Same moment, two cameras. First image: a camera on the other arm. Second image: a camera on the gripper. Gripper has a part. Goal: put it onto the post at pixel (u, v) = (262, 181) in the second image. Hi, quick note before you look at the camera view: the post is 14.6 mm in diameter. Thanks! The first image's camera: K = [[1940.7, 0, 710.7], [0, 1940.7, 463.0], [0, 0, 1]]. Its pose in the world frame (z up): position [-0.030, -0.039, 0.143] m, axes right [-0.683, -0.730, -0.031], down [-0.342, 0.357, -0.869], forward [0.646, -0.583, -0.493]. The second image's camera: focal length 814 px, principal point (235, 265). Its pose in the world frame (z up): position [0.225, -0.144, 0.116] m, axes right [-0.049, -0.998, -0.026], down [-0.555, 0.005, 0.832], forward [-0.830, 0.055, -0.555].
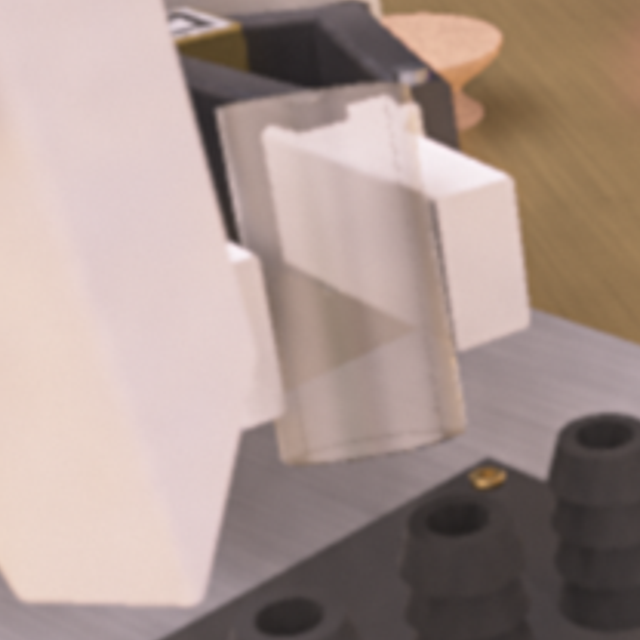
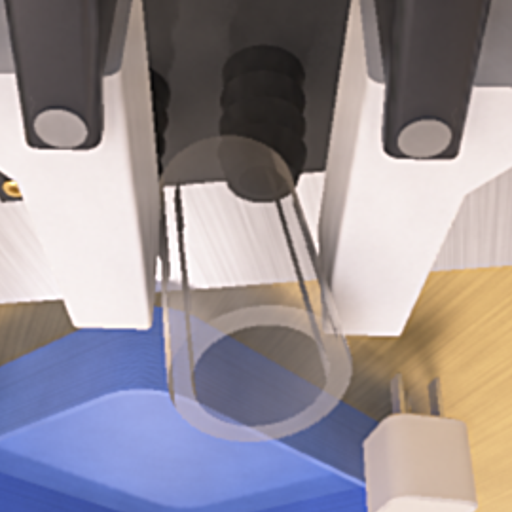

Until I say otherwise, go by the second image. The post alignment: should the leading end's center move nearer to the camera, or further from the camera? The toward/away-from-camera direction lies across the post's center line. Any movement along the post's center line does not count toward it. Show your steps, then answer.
The second image: leading end at (225, 197), post at (262, 181)
The first image: leading end at (375, 446), post at (458, 519)
Let g be the gap along the axis, d the offset away from the second image's camera, and s the offset to the right in the second image
s ≈ -5.5 mm
In the second image it looks 2.4 mm out along the axis: 0.77 g + 0.64 d + 0.02 s = 2.4
In the first image it looks 8.9 mm out along the axis: 0.86 g - 0.44 d + 0.26 s = 8.9
Solving: g = 8.7 mm, d = -6.5 mm
So: Further

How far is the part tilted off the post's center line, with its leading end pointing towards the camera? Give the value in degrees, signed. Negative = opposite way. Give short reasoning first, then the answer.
If it were straight, the part would be seen about 52° from end-on
It's seen about 32° from end-on
Its rear end leans 52 - 32 = 20° nearer to the camera, so its leading end points further from the camera
So: -20
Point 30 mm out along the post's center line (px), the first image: (430, 269)
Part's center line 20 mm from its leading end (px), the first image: (343, 264)
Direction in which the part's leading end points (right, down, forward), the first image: [0.15, 0.98, 0.15]
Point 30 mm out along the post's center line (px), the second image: (260, 349)
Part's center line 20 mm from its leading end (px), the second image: (241, 279)
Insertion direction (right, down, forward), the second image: [0.03, -0.83, 0.55]
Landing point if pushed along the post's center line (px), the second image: (227, 152)
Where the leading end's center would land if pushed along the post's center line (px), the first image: (384, 514)

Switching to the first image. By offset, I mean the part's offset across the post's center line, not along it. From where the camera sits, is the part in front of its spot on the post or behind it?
behind

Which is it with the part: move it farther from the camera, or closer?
Move it closer to the camera, 3.1 mm.
